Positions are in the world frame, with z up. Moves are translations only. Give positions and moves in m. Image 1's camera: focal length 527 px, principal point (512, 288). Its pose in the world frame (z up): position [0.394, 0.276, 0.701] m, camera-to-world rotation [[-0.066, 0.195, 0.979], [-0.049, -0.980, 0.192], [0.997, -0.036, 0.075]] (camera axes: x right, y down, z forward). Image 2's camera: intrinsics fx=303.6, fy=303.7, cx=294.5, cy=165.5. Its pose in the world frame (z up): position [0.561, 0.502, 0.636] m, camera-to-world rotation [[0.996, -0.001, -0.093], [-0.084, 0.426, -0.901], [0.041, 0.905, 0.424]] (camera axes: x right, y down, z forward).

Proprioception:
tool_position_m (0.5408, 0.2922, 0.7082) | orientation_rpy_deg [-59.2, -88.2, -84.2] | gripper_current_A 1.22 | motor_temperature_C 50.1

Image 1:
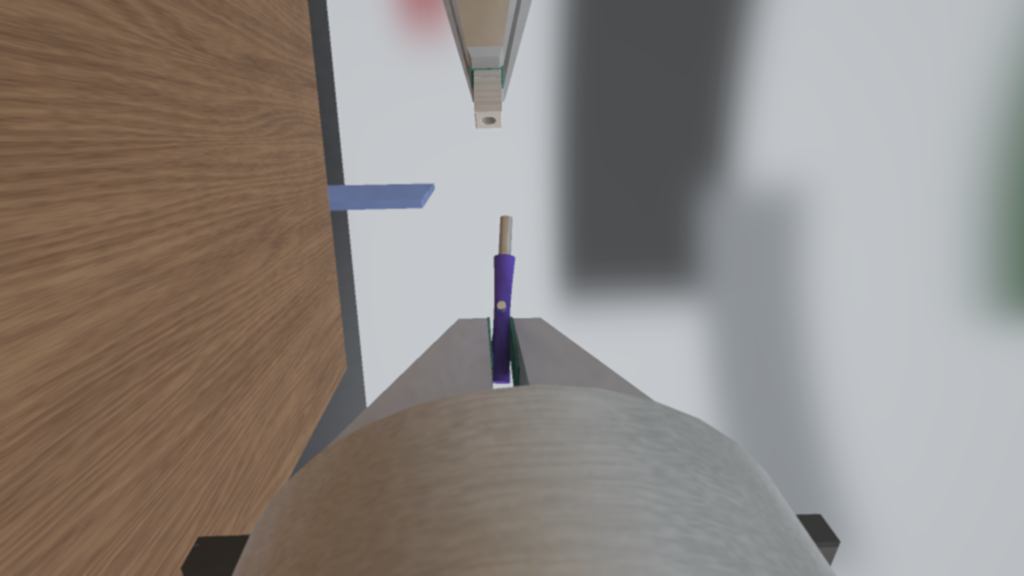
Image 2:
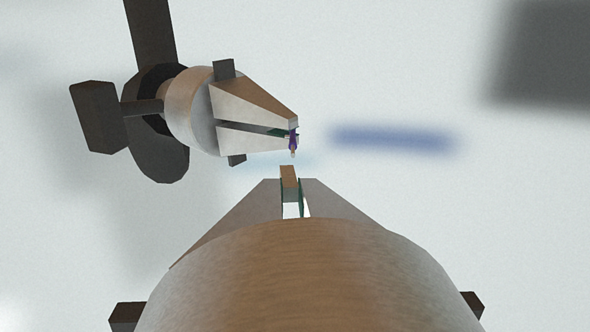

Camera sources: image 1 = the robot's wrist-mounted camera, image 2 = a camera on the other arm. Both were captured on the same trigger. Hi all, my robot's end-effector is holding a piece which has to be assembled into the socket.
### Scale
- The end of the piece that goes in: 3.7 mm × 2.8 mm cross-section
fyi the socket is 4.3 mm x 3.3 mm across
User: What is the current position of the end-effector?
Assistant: (0.5408, 0.2922, 0.7082)

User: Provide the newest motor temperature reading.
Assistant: 50.1 C

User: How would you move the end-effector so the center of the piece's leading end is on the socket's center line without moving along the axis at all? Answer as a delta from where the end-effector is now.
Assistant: (-0.0066, 0.0015, -0.0048)
